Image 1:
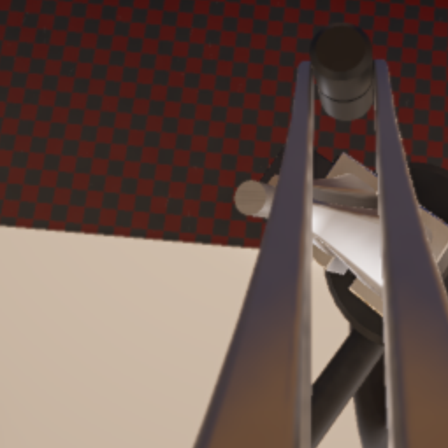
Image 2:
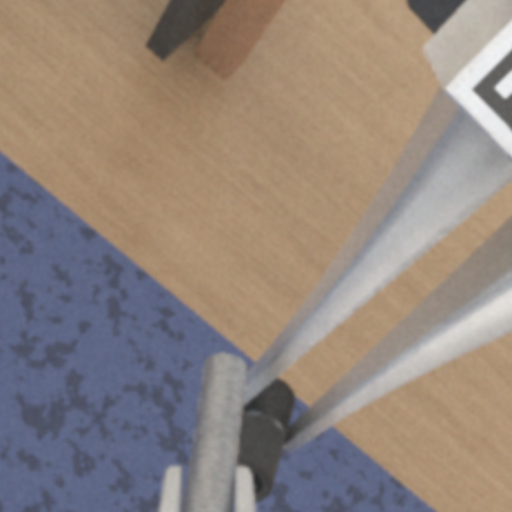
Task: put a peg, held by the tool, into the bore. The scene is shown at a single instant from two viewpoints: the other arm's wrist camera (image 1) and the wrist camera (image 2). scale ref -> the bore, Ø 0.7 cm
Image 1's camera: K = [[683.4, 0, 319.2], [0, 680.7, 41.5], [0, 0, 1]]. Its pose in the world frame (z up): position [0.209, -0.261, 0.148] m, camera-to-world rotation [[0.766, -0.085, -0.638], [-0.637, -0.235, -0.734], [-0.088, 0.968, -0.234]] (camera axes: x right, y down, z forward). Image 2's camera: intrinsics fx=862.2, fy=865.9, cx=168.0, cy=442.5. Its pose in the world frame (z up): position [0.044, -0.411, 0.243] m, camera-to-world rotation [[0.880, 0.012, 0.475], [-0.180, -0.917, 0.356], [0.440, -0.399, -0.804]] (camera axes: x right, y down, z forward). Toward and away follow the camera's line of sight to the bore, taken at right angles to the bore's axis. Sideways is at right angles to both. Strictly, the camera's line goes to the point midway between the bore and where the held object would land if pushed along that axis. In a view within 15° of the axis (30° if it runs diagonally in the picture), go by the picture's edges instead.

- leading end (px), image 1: [250, 197]
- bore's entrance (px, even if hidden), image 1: [346, 94]
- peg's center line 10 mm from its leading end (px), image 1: [269, 201]
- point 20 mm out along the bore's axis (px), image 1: [350, 123]
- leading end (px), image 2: [225, 367]
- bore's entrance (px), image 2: [242, 481]
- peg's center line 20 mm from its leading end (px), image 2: [210, 481]
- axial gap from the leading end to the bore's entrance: 3 mm
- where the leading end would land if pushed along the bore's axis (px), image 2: [229, 356]
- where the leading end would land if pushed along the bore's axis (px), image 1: [247, 195]
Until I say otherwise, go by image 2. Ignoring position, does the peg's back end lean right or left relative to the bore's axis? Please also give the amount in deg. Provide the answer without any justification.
right, 10°
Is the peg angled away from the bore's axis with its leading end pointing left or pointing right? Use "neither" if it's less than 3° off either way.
left
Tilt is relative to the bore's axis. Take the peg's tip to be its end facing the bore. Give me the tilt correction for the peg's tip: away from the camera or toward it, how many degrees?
Away from the camera, 11°
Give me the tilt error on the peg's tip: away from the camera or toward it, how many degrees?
Toward the camera, 11°
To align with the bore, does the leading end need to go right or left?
right
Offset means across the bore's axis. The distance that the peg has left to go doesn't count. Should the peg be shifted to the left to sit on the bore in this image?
No
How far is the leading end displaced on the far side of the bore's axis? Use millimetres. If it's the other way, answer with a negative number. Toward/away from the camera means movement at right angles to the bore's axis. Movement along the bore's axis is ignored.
-26
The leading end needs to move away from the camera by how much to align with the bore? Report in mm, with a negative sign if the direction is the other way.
26
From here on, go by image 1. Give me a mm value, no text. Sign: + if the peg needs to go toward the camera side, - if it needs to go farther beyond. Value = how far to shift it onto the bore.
-10
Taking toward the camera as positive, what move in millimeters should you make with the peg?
-10 mm
